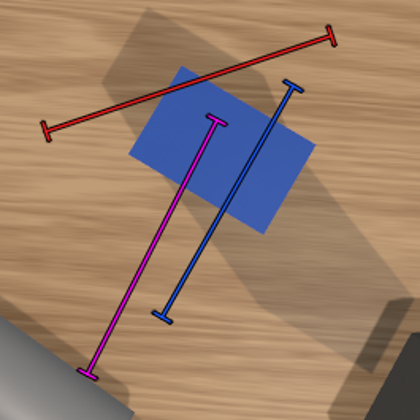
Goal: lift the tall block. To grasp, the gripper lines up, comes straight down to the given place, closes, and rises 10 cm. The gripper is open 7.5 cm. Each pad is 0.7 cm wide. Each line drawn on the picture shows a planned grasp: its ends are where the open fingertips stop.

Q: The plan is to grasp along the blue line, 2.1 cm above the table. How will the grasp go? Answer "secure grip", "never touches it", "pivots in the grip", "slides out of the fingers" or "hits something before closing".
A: secure grip
